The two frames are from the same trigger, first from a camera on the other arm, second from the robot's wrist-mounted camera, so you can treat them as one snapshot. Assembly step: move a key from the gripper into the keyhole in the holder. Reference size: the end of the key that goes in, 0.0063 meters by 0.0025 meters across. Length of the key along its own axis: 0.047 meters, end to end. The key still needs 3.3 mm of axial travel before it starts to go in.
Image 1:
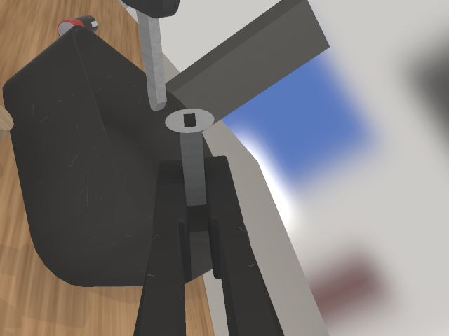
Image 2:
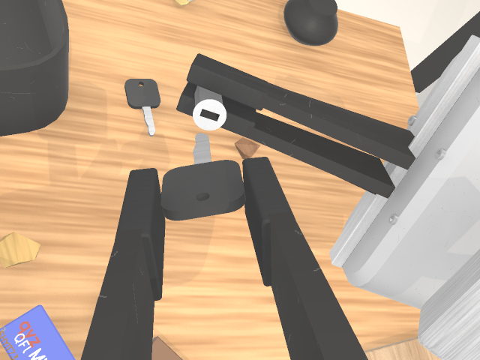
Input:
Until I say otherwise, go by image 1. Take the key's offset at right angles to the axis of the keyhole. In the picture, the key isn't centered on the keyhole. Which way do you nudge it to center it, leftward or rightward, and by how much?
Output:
Rightward, 7.7 mm
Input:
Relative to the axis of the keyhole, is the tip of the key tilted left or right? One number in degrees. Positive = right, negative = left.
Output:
-1
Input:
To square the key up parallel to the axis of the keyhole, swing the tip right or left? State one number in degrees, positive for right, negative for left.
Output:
1
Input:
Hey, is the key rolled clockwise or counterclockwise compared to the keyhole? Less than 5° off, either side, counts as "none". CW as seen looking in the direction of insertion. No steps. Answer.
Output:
Counterclockwise
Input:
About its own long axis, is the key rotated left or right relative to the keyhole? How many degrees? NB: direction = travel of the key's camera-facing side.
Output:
Right, 29°
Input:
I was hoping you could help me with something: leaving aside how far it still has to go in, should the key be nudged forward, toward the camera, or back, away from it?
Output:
forward
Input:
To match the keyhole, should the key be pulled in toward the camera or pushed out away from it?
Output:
Pulled in
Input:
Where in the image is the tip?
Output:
[157, 108]
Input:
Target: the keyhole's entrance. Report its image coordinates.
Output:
[189, 120]
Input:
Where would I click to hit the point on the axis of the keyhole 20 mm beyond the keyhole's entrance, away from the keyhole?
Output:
[183, 41]
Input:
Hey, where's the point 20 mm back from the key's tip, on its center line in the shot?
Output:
[148, 26]
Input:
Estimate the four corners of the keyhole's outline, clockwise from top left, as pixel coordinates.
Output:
[183, 114], [194, 113], [196, 126], [184, 127]
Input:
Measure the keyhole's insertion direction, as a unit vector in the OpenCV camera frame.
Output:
[0.02, 0.81, 0.59]
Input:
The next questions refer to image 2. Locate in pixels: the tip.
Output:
[199, 136]
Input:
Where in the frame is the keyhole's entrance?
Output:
[209, 115]
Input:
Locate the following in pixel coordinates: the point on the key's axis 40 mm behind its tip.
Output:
[203, 196]
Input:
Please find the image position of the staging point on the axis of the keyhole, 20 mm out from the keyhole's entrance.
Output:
[212, 140]
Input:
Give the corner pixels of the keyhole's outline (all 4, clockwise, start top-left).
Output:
[202, 108], [219, 114], [217, 121], [199, 115]
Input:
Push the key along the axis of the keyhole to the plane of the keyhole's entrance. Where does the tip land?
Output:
[199, 132]
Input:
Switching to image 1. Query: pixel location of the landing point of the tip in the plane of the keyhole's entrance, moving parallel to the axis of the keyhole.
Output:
[158, 120]
